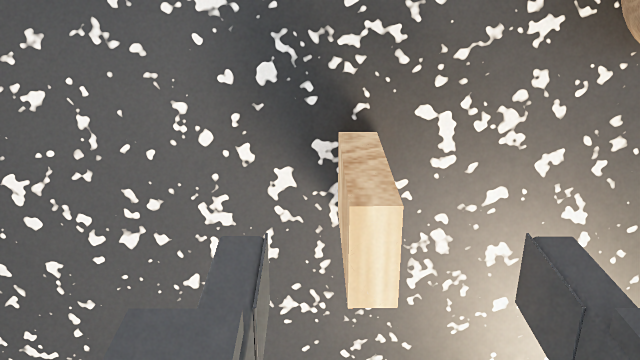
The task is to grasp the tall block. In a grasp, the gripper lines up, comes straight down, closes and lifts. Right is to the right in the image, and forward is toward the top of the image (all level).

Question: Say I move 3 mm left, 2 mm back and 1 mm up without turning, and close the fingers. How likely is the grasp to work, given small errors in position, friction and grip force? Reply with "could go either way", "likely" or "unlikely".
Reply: could go either way

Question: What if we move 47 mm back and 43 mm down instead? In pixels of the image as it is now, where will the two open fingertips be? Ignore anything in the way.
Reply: [281, 316] and [465, 316]

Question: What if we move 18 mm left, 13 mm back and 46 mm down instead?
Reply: [230, 234] and [424, 234]

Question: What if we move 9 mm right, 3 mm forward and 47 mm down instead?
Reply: [303, 191] and [501, 192]

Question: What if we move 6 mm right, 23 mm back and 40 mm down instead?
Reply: [296, 264] and [491, 264]

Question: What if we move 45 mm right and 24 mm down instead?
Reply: [414, 228] and [633, 228]
